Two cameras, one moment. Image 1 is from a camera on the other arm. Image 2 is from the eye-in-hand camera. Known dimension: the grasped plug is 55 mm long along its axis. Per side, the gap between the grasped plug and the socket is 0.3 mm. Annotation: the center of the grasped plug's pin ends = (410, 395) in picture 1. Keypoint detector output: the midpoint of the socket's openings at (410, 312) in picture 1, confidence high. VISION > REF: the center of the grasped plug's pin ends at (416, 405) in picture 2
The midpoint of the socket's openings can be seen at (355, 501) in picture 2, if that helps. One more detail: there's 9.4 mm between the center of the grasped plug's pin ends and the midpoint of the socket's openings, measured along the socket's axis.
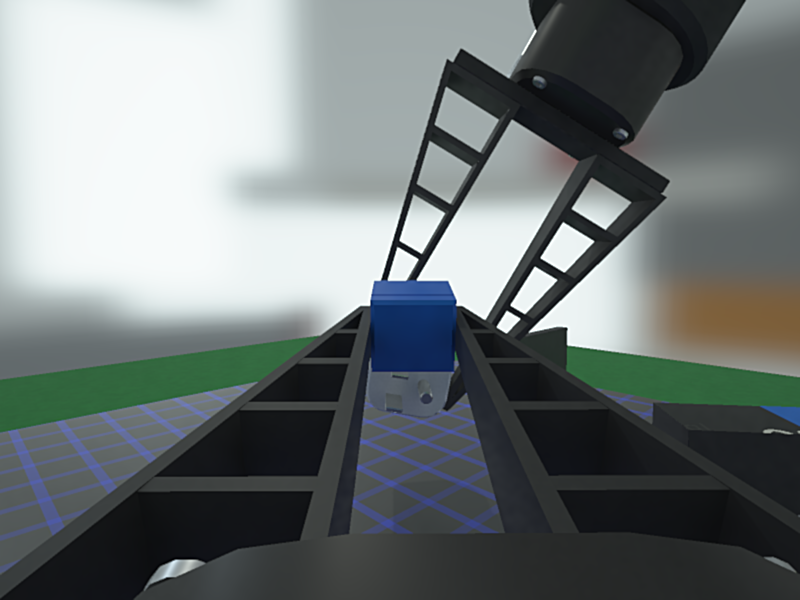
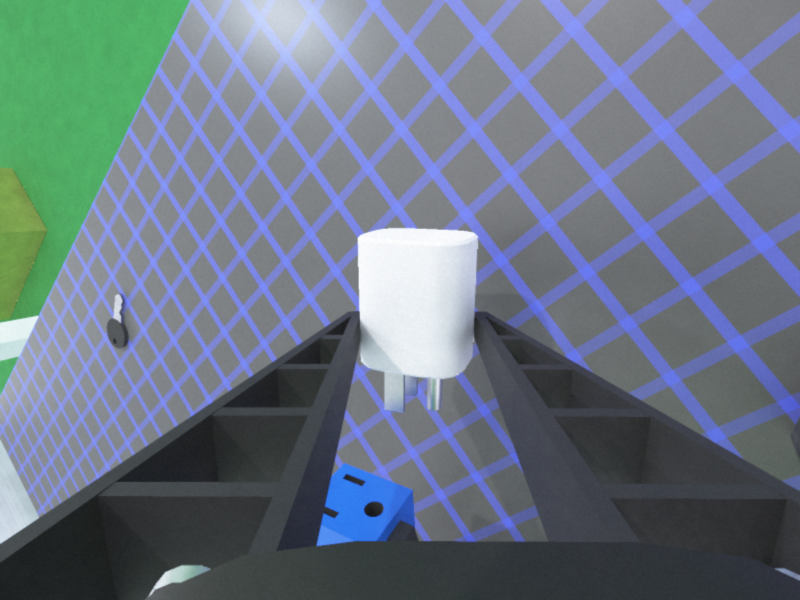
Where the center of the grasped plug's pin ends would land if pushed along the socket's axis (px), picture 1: (411, 408)
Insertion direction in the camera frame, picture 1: [0.01, 0.27, -0.96]
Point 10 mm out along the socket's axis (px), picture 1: (410, 303)
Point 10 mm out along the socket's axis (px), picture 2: (352, 472)
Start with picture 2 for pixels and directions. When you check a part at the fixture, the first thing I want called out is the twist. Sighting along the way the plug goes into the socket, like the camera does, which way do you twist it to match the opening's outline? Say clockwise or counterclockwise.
clockwise
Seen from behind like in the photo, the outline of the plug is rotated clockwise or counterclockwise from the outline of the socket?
counterclockwise
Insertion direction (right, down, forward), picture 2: [0.06, 0.92, 0.39]
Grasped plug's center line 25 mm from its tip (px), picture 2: (417, 331)
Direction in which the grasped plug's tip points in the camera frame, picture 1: [0.03, 0.13, -0.99]
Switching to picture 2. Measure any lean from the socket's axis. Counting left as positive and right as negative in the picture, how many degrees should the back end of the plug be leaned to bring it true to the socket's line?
4°
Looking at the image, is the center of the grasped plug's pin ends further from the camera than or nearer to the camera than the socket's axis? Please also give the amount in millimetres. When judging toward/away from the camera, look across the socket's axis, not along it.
28.4 mm further
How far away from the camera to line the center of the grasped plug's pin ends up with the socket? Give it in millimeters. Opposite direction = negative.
-28.4
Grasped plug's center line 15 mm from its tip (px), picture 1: (408, 383)
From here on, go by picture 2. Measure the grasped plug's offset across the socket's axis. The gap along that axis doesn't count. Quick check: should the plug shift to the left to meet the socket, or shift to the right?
It should shift to the left.
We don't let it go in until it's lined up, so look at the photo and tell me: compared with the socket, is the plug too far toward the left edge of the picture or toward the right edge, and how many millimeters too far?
Toward the right edge, 20.3 mm
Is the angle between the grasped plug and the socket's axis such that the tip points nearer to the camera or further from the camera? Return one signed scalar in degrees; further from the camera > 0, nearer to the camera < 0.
-7
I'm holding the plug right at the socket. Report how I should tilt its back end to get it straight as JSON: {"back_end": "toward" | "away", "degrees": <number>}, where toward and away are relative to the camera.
{"back_end": "toward", "degrees": 7}
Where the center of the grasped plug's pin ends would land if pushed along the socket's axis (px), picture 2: (417, 428)
